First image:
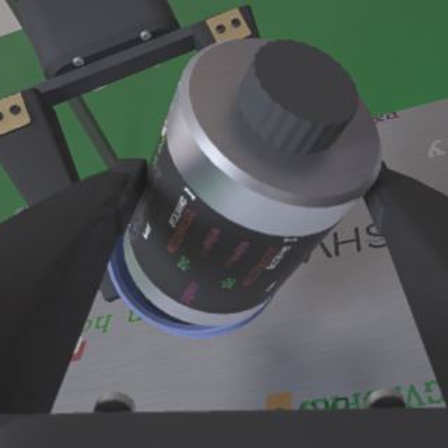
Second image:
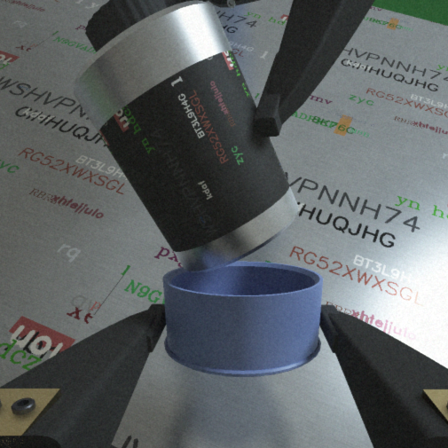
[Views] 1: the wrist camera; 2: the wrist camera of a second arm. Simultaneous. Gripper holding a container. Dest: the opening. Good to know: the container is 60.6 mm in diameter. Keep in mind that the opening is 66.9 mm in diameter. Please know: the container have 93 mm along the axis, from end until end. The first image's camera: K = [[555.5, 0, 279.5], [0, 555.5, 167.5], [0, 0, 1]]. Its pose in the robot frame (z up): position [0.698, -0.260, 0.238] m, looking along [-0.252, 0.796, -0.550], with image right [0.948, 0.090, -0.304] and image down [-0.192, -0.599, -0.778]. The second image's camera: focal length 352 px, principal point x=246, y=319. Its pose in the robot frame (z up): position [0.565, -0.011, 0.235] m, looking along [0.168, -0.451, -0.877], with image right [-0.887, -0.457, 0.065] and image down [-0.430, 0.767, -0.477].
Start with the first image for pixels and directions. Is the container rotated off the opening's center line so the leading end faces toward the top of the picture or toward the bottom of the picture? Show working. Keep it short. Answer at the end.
Leading end at x=204, y=250
50 mm back along its center line: x=250, y=174
If it were straight, that would be at x=190, y=223
The difference has a component of 55.2 px toward the top of the picture
At about 3.21 px/mm, that's 55.2 / 3.21 = 17.2 mm
Its tail end leans asin(17.2 / 50) = 20° that way, so its leading end points toward the bottom of the picture
=> down
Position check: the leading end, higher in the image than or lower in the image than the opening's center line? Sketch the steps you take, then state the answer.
Leading end at x=204, y=250, opening at x=197, y=240
Gap along the axis ≈ 15.9 mm
Pushed straight in, it lands at x=207, y=256
Its miss has a component of 16.1 px toward the bottom of the picture
Scale that way ≈ 2.46 px/mm
Offset = 16.1 / 2.46 = 6.5 mm
=> lower
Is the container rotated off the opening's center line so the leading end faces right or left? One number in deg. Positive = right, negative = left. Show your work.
Leading end at x=204, y=250
50 mm back along its center line: x=250, y=174
If it were straight, that would be at x=190, y=223
The difference has a component of 57.4 px right
At about 3.32 px/mm, that's 57.4 / 3.32 = 17.3 mm
Its tail end leans asin(17.3 / 50) = 20° that way, so its leading end points left
=> -20
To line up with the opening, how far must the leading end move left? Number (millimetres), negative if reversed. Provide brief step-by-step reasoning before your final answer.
Leading end at x=204, y=250, opening at x=197, y=240
Gap along the axis ≈ 15.9 mm
Pushed straight in, it lands at x=207, y=256
Its miss has a component of 11.1 px right
Scale that way ≈ 2.47 px/mm
Offset = 11.1 / 2.47 = 4.5 mm
=> 4.5
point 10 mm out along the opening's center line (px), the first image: x=194, y=235
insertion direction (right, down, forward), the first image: [-0.05, 0.30, 0.95]
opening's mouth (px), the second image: x=243, y=275
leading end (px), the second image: x=240, y=238
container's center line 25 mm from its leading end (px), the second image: x=214, y=189
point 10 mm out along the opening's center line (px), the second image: x=243, y=253
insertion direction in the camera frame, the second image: [-0.01, 0.94, 0.33]
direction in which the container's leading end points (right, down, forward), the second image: [0.45, 0.77, 0.44]
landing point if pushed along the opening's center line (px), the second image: x=240, y=271
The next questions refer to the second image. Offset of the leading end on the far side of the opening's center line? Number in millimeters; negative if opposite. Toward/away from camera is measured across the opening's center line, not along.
7.9
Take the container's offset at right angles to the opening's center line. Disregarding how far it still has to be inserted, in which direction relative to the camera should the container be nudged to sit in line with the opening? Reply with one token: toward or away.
toward
